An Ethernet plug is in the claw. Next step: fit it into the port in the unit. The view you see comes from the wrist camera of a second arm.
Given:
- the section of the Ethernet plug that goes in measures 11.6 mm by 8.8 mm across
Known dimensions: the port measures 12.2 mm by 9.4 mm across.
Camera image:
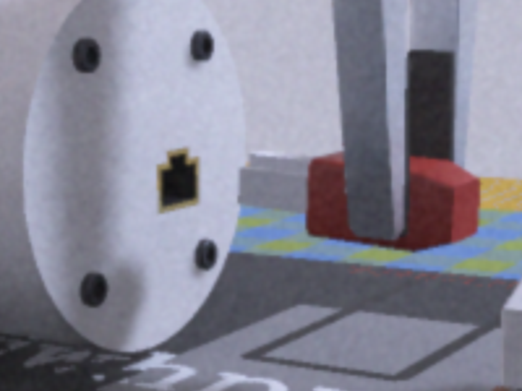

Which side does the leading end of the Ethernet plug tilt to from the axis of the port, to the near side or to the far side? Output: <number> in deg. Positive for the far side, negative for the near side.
0
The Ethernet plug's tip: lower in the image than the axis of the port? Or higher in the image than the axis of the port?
Higher
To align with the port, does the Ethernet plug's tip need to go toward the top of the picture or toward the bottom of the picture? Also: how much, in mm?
Down, 1.6 mm
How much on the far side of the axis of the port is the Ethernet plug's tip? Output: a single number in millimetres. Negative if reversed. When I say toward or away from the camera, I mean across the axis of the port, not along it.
-2.4
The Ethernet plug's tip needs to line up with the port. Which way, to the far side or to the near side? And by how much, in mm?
Far side, 2.4 mm
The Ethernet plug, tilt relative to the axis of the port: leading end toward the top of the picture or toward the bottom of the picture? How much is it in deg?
Up, 3°
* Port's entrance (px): (178, 184)
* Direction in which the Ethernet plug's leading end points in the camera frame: [-0.83, -0.12, 0.55]
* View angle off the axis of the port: 56°
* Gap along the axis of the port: 18.1 mm
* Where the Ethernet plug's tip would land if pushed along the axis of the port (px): (172, 176)
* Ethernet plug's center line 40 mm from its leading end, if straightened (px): (461, 195)
